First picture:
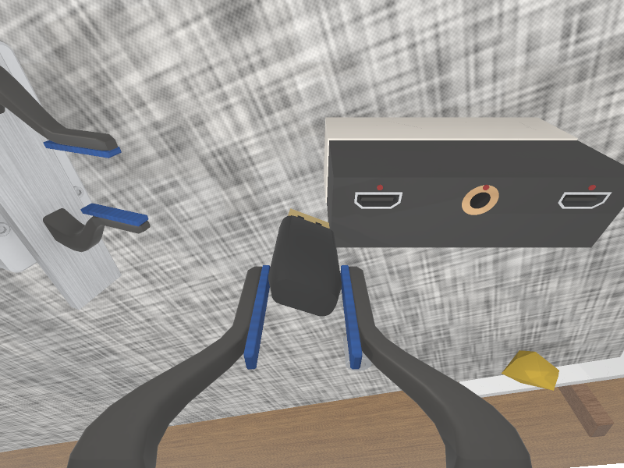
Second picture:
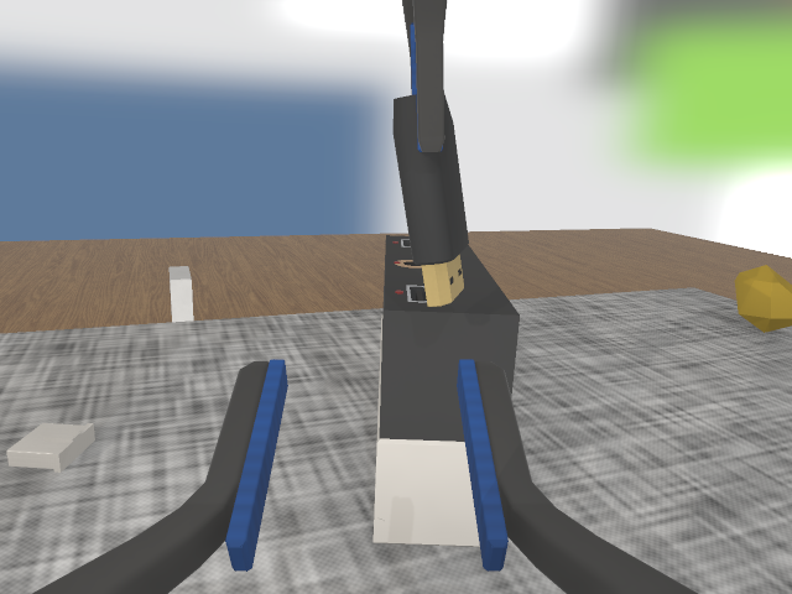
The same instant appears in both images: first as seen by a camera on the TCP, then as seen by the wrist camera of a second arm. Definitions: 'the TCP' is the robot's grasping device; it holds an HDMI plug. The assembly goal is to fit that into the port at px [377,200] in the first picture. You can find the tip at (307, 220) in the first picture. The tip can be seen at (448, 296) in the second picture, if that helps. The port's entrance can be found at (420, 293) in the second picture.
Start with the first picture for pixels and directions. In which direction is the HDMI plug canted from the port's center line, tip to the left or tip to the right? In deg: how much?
left, 2°

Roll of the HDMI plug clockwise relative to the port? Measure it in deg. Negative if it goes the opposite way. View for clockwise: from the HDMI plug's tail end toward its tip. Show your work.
Across its tip, its midline runs from (288, 213) to (326, 227)
Matched to the port, that would run from (286, 220) to (327, 220)
So it's rolled about 22° clockwise
Answer: 22

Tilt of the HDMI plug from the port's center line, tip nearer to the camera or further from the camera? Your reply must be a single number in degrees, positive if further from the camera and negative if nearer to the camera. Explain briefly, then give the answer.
Tip at (307, 220)
30 mm back along its center line: (305, 271)
If it were straight, that would be at (306, 288)
The difference has a component of 16.2 px nearer to the camera
At about 2.73 px/mm, that's 16.2 / 2.73 = 5.9 mm
Its tail end leans asin(5.9 / 30) = 11° that way, so its tip points further from the camera
Answer: 11

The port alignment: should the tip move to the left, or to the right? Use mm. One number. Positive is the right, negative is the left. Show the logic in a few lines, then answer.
Tip at (307, 220), port at (377, 200)
Gap along the axis ≈ 6.2 mm
Pushed straight in, it lands at (307, 210)
Its miss has a component of 70.8 px to the left
Scale that way ≈ 2.85 px/mm
Offset = 70.8 / 2.85 = 24.8 mm
Answer: 24.8

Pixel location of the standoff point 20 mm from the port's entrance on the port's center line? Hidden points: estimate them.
(389, 236)

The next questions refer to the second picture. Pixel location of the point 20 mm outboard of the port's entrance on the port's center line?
(424, 214)

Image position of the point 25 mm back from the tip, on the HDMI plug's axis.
(431, 176)

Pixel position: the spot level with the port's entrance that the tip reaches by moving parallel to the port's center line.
(446, 324)
